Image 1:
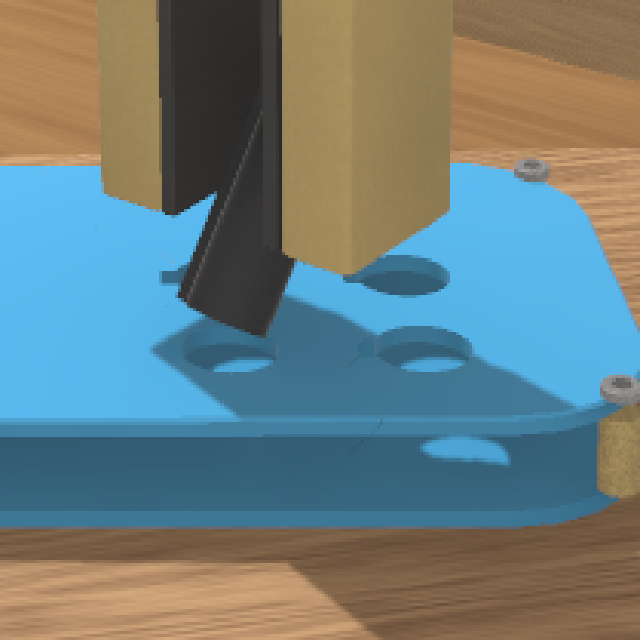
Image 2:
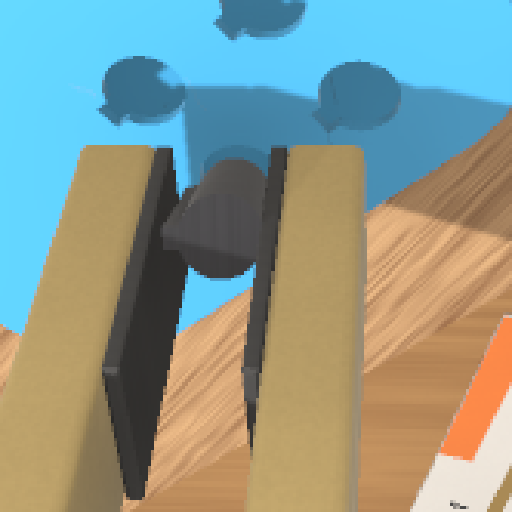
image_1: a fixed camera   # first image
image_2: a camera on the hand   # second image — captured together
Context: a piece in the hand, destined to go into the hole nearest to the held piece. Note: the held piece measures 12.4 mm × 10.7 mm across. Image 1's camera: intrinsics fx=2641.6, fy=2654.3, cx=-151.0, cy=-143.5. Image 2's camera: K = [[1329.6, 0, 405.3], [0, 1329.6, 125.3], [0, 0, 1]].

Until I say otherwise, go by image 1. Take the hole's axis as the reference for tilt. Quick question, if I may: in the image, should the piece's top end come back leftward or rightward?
It should come back 22° leftward.
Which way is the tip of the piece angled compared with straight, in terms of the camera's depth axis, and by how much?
Toward the camera, 22°
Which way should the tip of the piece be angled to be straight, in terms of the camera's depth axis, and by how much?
Away from the camera, 22°
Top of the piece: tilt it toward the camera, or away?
Toward
